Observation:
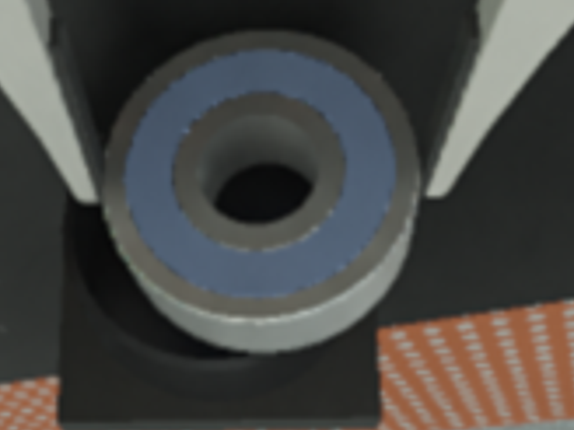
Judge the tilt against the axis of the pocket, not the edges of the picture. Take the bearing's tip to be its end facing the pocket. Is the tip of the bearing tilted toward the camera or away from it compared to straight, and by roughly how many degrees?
Away from the camera, 3°
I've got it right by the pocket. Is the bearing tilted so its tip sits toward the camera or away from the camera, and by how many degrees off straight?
Tip away from the camera, 3°
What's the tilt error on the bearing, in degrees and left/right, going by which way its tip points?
5° right
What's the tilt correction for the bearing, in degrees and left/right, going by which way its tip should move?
5° left
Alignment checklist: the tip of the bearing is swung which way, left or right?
right
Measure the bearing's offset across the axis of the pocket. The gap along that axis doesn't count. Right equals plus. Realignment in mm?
-7.5 mm
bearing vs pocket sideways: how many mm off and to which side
7.5 mm, right
